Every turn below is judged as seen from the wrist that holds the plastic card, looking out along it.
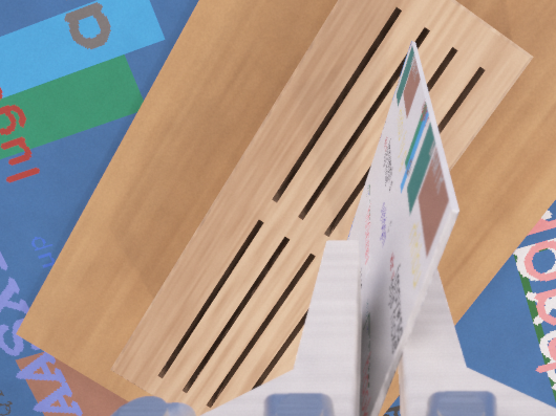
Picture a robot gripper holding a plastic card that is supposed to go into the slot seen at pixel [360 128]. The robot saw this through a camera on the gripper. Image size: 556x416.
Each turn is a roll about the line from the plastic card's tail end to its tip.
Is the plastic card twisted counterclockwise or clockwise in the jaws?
clockwise
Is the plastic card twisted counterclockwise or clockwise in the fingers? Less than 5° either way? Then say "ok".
clockwise
